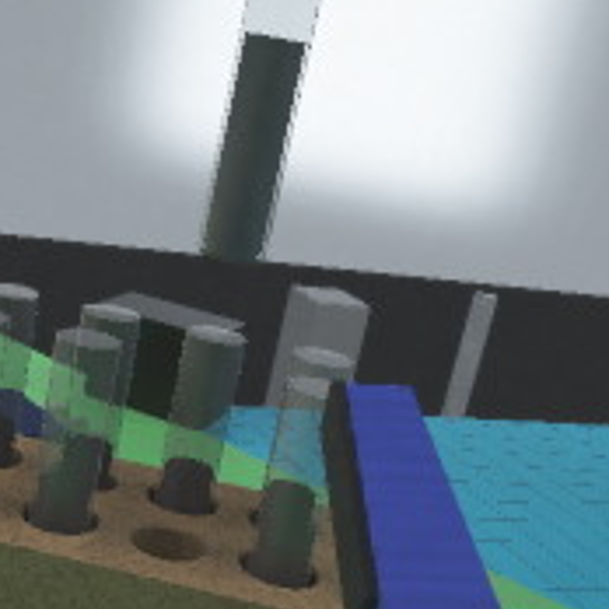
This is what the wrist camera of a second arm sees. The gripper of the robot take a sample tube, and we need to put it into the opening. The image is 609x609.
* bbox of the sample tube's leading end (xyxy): [200, 248, 260, 264]
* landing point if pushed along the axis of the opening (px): (172, 542)
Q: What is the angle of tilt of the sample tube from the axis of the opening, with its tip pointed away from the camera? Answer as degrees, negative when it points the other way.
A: -1
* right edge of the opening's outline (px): (205, 549)
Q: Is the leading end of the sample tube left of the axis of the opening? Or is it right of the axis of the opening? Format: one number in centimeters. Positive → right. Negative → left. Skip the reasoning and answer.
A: +0.09
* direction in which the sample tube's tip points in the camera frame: [-0.17, 0.94, 0.31]
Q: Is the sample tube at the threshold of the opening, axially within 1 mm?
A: no
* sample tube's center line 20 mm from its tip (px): (253, 146)
